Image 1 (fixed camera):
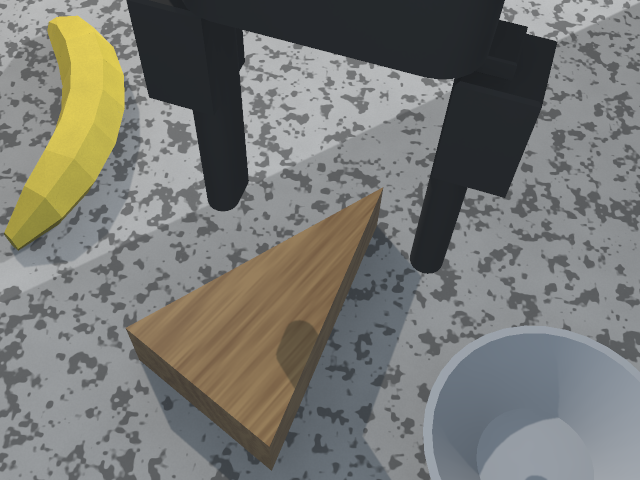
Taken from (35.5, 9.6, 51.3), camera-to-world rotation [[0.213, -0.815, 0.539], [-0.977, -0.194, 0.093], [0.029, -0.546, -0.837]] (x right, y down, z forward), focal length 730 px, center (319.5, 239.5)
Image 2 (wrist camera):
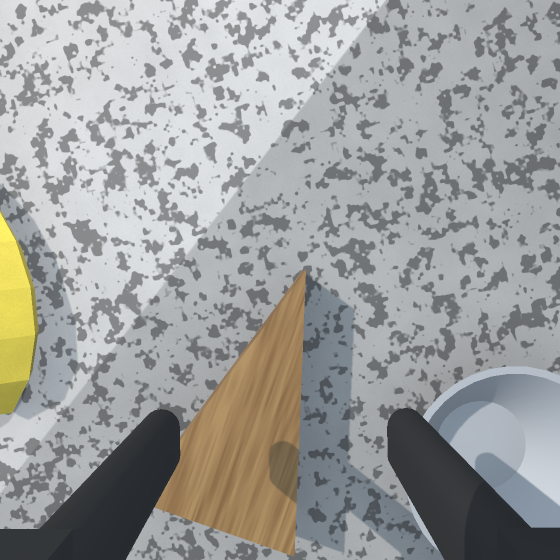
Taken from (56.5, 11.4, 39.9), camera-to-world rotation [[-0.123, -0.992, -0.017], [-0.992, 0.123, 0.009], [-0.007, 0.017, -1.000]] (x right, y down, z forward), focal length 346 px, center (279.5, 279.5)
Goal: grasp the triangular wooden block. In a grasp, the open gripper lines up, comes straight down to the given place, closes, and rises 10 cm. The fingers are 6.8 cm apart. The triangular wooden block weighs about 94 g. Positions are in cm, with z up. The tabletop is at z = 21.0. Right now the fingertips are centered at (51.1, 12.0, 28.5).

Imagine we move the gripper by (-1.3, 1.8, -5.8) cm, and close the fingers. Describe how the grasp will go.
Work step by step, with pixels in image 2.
Open fingertips: (183, 414) and (318, 413)
Their height above the table: 1.8 cm
Way in: clear.
The fingers overlap it by 1.4 cm from their tips.
Width at the pads: 5.3 cm
Once gripped, the pads press on it about 15° from head-on.
Weight: about 94 g
Center of mass: (248, 428), 0.8 cm horizontally from the middle of where it's gripped
The pads can hold that.
Answer: It's held firmly, and lifts cleanly.

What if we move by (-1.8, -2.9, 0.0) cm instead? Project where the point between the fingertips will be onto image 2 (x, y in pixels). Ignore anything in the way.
(377, 480)

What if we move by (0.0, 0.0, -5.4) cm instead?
(283, 385)

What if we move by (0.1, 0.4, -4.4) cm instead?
(274, 391)

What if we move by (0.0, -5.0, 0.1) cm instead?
(434, 421)

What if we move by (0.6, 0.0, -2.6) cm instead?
(281, 393)

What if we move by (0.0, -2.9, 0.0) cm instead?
(370, 428)

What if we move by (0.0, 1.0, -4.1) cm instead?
(261, 398)
